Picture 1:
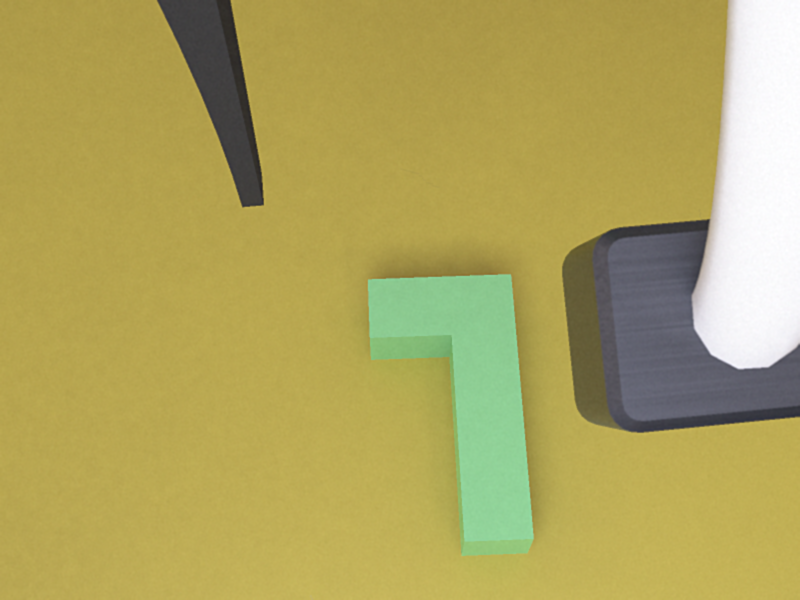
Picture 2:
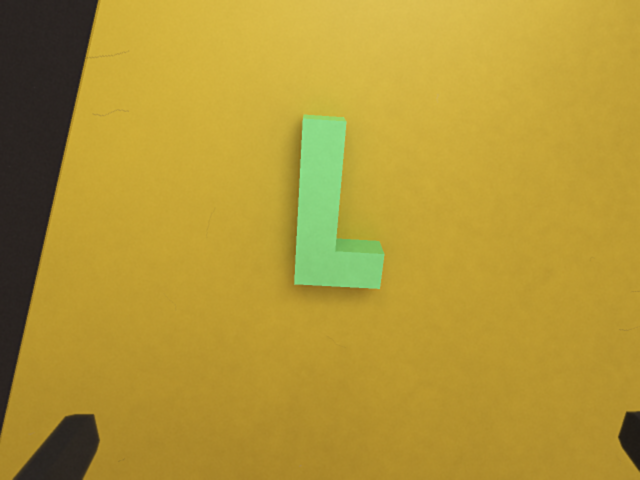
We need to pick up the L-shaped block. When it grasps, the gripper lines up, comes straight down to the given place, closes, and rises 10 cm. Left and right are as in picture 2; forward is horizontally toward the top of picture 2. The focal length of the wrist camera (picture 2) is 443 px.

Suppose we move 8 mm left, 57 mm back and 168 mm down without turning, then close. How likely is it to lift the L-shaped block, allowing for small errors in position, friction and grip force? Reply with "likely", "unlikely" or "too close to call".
unlikely

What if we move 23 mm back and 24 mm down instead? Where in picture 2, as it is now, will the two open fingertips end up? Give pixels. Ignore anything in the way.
(153, 426) and (543, 424)

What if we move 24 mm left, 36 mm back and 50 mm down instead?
(111, 398) and (428, 397)

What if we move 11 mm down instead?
(120, 388) and (589, 386)

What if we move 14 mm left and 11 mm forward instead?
(13, 385) and (564, 383)
